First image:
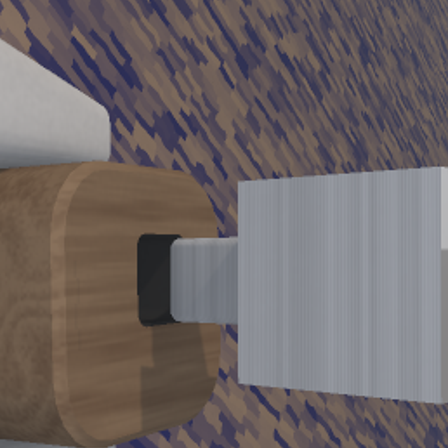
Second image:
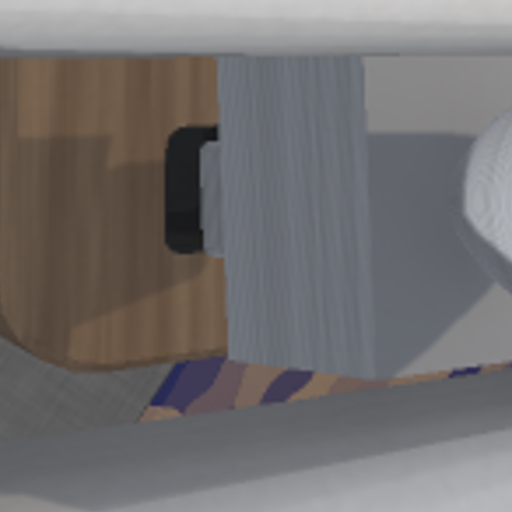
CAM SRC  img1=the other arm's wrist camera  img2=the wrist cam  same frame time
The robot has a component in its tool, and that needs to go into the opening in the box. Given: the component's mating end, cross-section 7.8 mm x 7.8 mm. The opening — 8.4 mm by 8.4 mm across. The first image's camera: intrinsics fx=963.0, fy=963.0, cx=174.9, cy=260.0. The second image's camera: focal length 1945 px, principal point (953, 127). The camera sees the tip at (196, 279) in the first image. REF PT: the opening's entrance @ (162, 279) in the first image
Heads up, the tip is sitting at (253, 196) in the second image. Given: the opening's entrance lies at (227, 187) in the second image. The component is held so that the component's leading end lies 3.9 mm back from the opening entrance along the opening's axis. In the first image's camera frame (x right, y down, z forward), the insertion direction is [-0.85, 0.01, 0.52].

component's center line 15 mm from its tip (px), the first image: (329, 281)
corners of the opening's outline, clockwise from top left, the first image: (138, 236), (183, 237), (185, 319), (139, 324)
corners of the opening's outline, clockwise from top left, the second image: (169, 130), (285, 124), (282, 240), (167, 252)
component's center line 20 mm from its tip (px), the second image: (407, 198)
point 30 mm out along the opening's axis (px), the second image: (464, 273)
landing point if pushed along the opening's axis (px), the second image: (227, 186)
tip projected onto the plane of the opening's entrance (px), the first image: (162, 279)

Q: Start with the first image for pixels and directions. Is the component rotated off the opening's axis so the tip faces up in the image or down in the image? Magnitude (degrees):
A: 1° up

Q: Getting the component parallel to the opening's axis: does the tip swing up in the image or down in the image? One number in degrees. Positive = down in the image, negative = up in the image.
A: 1

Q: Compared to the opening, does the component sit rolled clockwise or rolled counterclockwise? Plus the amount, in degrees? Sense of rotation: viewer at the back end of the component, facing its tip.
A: 1° clockwise

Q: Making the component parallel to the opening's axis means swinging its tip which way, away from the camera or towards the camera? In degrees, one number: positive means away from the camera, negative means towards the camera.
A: -10

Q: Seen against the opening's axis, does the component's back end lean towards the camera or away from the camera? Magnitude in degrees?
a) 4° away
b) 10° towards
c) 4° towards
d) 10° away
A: b

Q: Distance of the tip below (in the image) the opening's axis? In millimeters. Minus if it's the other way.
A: 0.0

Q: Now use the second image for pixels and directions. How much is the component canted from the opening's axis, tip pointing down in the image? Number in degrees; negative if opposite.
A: 9

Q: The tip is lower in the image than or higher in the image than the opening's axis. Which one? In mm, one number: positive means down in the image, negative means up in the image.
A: 0.0
